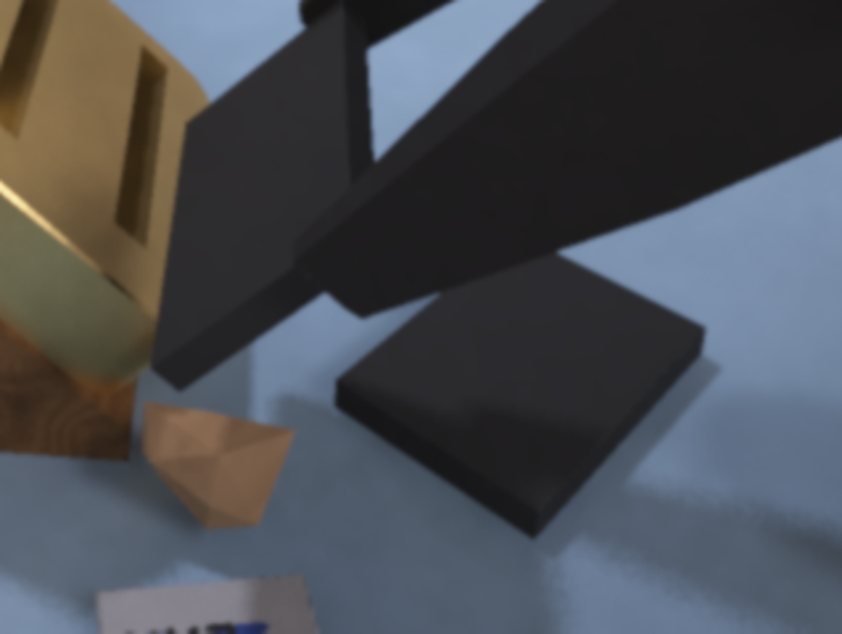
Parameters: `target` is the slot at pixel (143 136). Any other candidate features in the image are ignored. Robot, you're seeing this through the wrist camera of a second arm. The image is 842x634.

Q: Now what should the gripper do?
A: Swing the held tile's tail end 4° to the far side, pivoting on its leading end. Move the held tile 20 mm toward the top of the picture and 33 mm to the far side. Then guide it straight in.
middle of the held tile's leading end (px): (182, 243)
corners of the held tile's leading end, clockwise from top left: (184, 123), (208, 144), (178, 393), (148, 369)
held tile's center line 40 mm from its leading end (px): (349, 117)
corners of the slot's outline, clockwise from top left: (141, 44), (167, 67), (146, 249), (113, 222)
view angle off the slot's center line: 64°
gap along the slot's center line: 9 mm
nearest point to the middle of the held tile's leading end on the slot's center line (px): (175, 108)
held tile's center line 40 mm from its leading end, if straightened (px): (348, 108)
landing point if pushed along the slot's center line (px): (145, 272)
